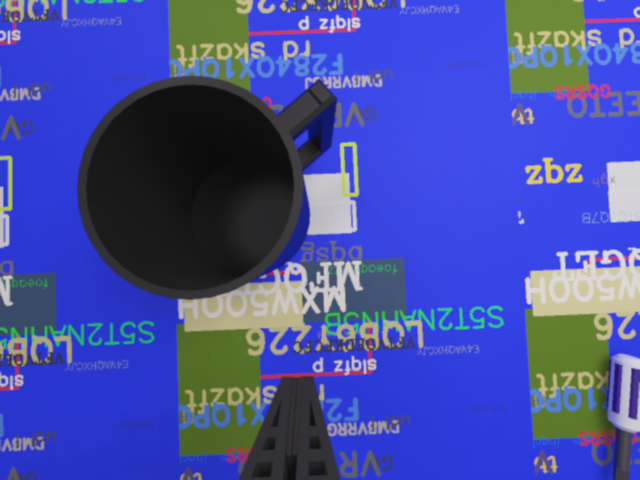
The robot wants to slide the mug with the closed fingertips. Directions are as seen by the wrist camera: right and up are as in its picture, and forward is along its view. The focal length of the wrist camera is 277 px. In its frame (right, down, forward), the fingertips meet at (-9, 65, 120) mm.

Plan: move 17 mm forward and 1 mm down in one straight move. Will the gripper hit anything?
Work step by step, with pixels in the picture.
Path of the gripper's tip: (298, 391) to (300, 373)
Height above the table: 75 mm to 58 mm
Nothing is in the way.
Answer: No.
